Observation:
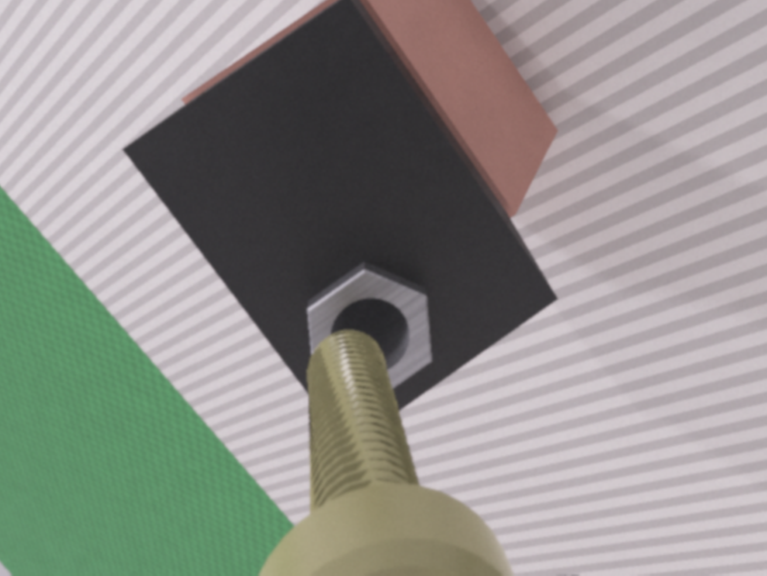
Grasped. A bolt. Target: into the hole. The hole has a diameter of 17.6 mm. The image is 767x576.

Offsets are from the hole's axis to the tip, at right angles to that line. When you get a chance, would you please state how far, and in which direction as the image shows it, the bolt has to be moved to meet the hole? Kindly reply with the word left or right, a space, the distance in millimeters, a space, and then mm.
right 5 mm
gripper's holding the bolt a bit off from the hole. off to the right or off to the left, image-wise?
to the left
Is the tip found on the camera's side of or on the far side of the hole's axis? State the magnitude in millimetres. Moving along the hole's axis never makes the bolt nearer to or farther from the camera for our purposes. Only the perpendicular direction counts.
0 mm
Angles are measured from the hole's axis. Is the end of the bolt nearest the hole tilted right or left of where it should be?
left
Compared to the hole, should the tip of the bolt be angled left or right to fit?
Right.
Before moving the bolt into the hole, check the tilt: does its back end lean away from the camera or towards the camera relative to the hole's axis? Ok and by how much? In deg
towards, 7 deg
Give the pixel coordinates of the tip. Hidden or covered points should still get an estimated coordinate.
(346, 367)
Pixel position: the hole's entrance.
(370, 336)
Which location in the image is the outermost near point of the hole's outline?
(370, 297)
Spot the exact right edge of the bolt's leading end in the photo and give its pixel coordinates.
(381, 365)
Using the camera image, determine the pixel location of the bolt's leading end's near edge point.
(346, 331)
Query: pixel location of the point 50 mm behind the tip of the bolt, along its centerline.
(368, 516)
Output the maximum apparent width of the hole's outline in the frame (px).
80 px
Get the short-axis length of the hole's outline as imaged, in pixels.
75 px
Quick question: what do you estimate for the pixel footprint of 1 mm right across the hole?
4.5
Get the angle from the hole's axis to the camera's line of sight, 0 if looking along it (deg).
27 deg
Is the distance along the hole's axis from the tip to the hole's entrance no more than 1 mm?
no
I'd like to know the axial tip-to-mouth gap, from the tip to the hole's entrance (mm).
13 mm
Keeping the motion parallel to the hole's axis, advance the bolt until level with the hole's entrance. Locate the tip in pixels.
(348, 337)
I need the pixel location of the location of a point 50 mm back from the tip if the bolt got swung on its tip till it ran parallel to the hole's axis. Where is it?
(336, 562)
